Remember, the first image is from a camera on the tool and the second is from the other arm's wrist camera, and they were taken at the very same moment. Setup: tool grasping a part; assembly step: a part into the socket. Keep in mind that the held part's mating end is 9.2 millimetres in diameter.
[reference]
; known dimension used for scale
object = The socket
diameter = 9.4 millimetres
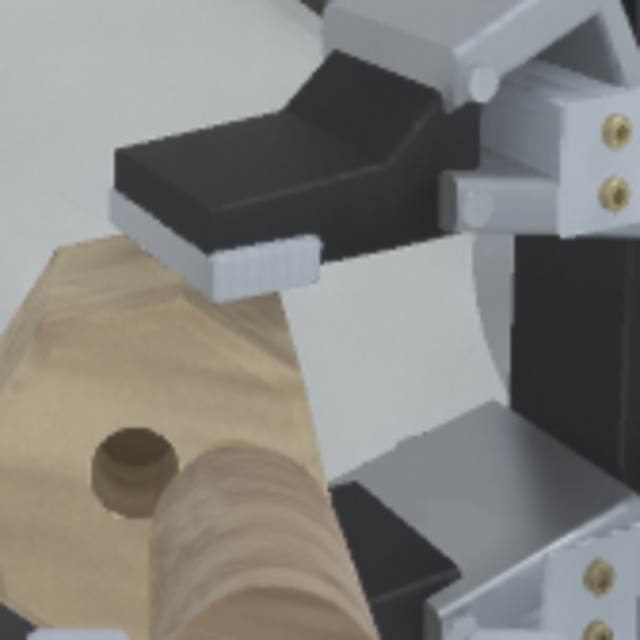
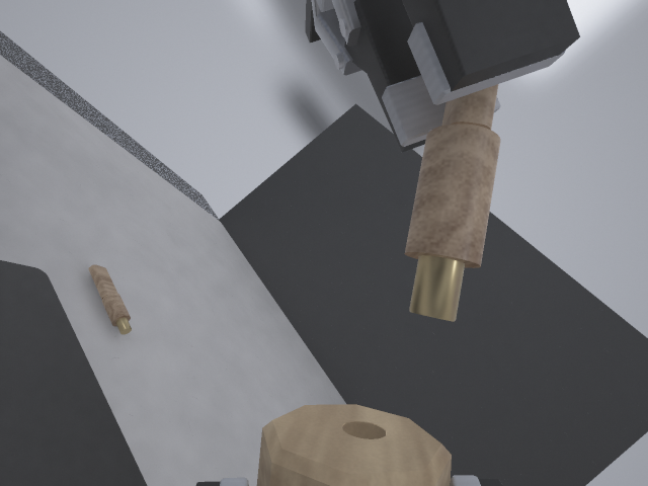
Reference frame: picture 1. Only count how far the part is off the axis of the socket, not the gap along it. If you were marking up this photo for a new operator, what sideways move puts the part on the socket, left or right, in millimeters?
Left, 9.4 mm
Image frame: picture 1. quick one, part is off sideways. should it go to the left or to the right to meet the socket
to the left
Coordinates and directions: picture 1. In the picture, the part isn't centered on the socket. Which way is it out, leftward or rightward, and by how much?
Rightward, 9.4 mm
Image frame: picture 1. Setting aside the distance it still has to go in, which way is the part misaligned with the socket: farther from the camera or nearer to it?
Nearer
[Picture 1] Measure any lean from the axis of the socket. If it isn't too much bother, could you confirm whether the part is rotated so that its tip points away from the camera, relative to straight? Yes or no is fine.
Yes
